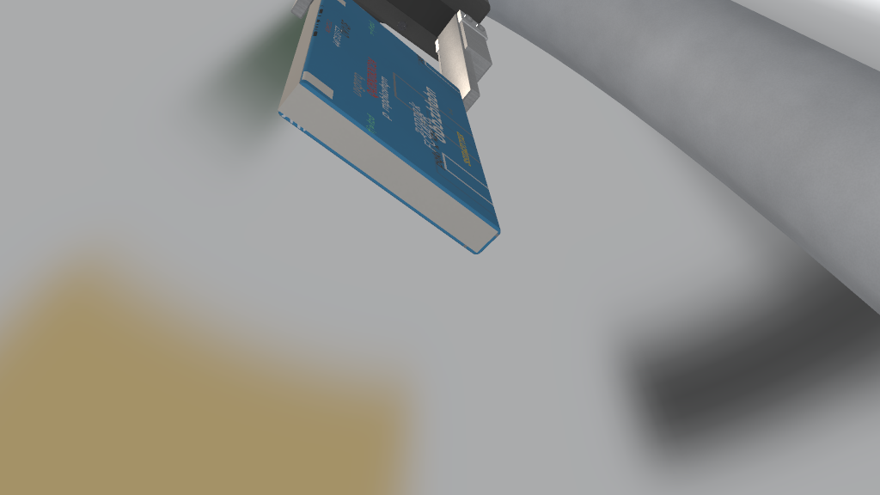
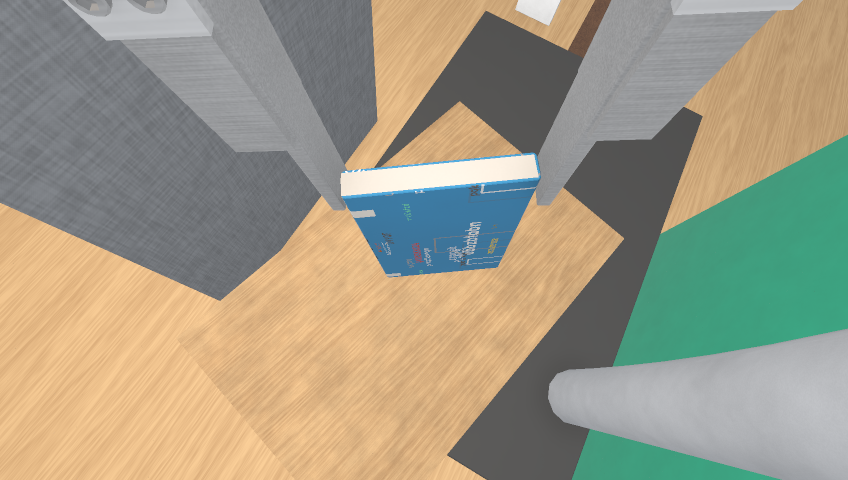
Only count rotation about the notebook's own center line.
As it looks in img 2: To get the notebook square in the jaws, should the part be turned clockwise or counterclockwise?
clockwise
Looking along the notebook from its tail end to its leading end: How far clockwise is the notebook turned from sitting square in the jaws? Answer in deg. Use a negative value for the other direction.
-4
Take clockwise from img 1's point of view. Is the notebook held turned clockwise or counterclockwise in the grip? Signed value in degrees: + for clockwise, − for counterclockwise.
4
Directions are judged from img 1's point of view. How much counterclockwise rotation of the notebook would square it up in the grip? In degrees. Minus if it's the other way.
4
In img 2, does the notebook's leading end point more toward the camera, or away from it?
away
